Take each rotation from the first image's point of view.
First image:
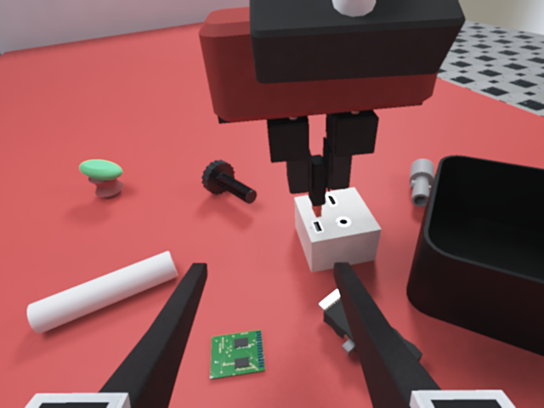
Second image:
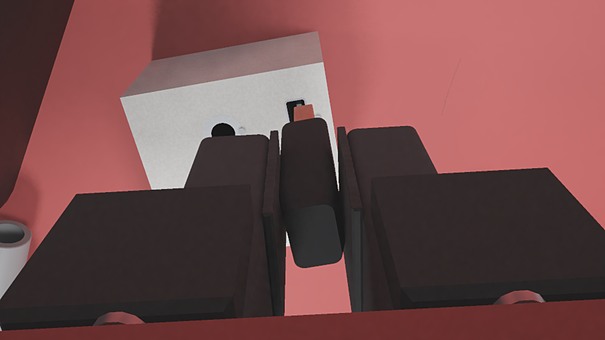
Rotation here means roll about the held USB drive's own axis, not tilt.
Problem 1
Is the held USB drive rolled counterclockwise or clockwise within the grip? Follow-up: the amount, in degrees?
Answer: Counterclockwise, 7.6°
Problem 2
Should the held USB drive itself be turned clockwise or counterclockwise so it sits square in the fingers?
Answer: Clockwise
